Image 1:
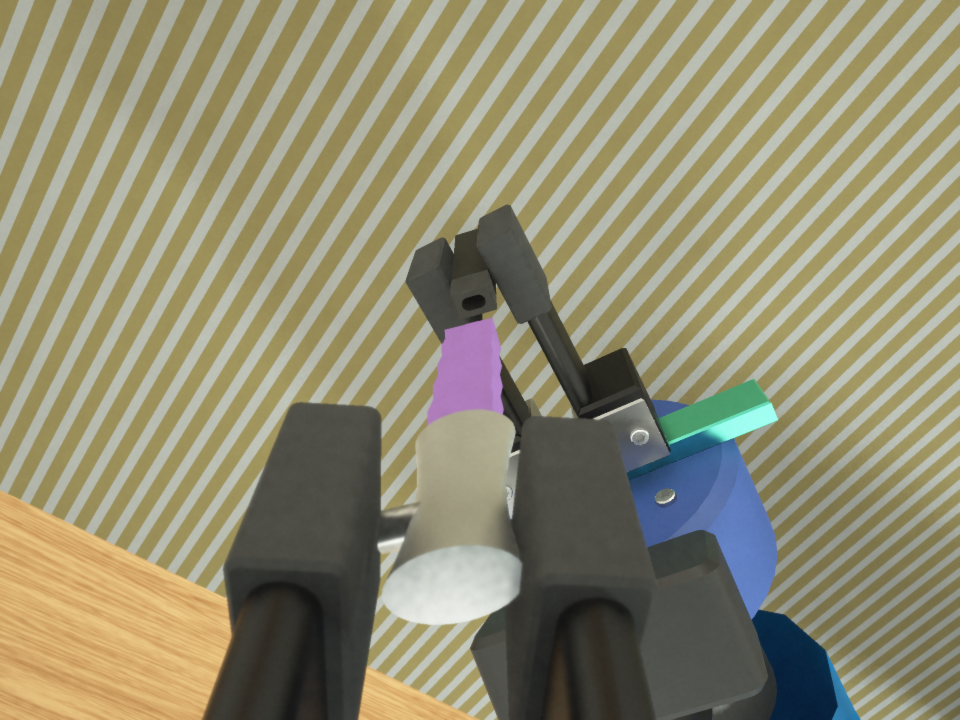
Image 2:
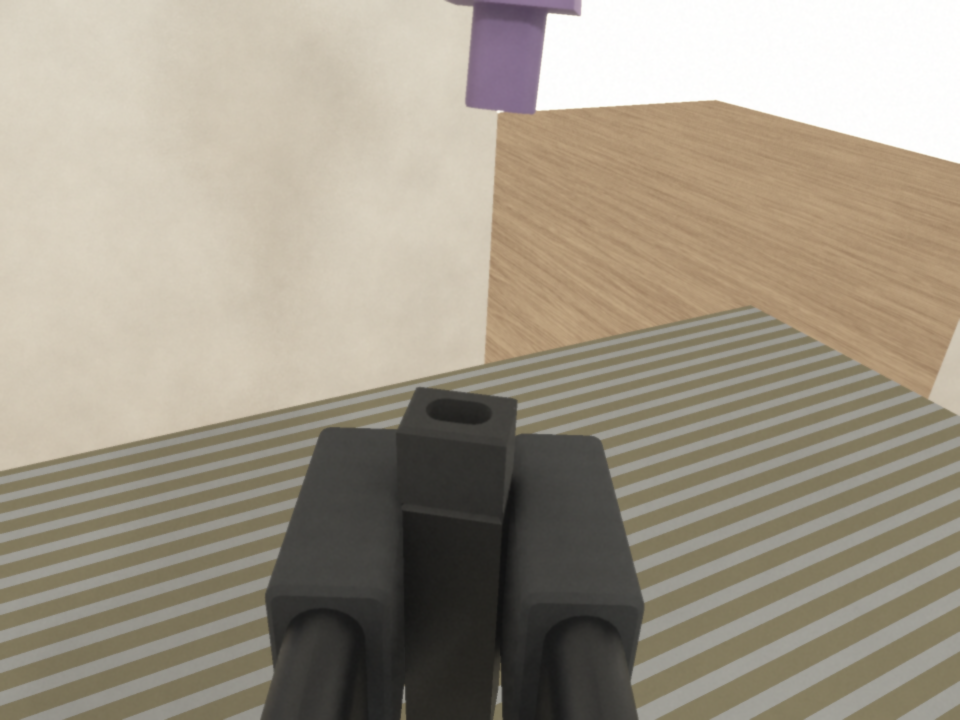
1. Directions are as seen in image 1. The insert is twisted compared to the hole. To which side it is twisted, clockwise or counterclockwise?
Clockwise
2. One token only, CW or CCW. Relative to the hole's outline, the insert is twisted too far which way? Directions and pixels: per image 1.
CW
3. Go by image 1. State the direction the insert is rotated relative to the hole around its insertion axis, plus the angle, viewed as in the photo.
clockwise, 2.4°
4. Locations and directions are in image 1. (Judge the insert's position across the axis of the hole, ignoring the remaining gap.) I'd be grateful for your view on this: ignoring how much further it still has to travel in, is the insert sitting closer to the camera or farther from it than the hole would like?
closer
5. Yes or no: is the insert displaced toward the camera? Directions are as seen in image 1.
Yes
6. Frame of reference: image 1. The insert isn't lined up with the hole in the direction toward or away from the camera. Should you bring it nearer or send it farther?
Farther
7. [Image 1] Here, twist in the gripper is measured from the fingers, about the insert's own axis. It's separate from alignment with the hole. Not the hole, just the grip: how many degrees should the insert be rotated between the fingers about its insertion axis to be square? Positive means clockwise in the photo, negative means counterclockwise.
18.8°
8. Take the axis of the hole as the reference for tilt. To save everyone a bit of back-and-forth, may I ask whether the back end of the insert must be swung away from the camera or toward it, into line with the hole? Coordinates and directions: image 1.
Away
